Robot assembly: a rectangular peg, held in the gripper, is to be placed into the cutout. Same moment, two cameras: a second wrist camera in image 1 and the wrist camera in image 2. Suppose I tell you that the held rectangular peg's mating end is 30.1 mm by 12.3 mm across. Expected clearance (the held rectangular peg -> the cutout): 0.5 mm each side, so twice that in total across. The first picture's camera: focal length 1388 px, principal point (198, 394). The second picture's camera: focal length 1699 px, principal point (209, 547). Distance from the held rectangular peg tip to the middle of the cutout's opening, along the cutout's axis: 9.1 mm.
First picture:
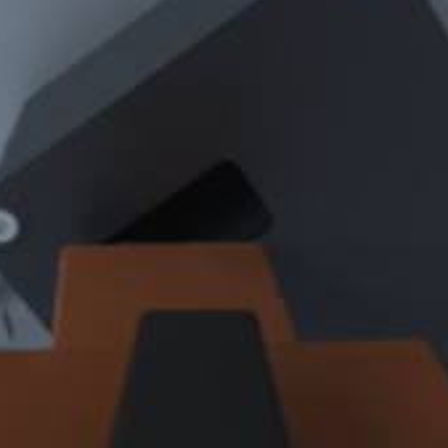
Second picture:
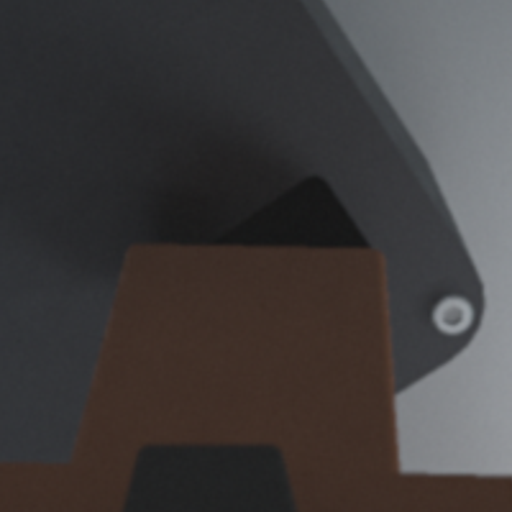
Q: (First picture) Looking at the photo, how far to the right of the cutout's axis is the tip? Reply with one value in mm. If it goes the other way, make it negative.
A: -1.1
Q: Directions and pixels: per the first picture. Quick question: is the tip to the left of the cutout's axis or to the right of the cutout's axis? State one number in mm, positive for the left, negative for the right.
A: 1.1
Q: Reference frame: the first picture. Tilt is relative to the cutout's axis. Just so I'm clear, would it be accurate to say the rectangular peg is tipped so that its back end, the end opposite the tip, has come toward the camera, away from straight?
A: Yes
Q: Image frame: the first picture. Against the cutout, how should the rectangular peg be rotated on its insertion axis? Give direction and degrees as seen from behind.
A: Anticlockwise 35°
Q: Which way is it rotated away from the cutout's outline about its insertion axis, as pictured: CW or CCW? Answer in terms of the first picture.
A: CW
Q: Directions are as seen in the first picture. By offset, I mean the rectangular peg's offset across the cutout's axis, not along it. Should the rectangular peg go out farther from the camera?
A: No
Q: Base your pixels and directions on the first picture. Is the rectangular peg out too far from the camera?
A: Yes
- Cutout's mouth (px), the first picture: (172, 245)
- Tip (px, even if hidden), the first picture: (163, 281)
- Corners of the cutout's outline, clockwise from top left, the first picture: (66, 266), (230, 154), (279, 224), (117, 330)
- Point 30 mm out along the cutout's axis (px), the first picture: (168, 325)
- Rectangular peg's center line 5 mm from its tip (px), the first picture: (164, 291)
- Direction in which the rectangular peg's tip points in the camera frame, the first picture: [-0.06, -0.39, 0.92]
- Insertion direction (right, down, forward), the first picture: [0.00, -0.46, 0.89]
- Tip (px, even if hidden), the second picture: (255, 292)
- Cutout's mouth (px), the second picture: (243, 285)
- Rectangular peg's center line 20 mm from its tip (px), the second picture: (248, 364)
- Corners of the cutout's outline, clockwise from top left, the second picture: (110, 311), (318, 169), (378, 257), (172, 393)
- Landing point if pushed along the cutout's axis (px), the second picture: (253, 268)
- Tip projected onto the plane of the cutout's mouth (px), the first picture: (164, 258)
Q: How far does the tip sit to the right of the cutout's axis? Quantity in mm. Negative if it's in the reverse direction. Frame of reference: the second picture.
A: 1.3
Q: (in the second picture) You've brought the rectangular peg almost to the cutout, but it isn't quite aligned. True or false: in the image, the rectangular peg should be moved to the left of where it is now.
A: True
